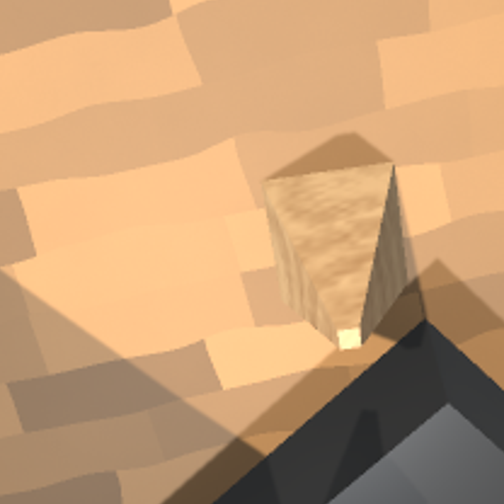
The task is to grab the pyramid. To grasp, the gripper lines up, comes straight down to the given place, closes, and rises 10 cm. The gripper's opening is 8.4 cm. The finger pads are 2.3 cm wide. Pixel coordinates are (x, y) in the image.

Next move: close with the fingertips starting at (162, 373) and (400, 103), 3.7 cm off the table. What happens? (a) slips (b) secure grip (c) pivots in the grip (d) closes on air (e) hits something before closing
a
